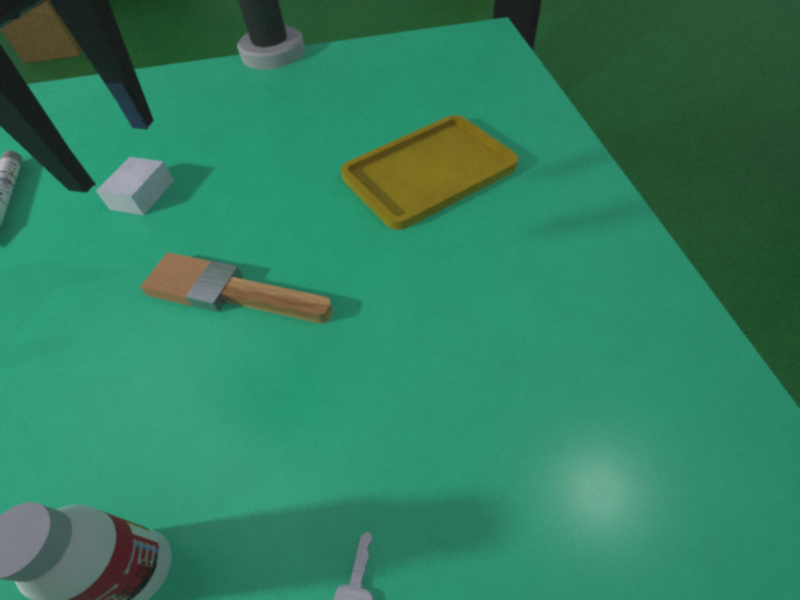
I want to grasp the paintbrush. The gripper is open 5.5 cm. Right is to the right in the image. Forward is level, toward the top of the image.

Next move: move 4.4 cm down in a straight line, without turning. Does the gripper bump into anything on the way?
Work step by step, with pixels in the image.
Path of the gripper's tip: (115, 154) to (151, 209)
Height above the table: 13.4 cm to 9.0 cm
Nothing is in the way.
Answer: No
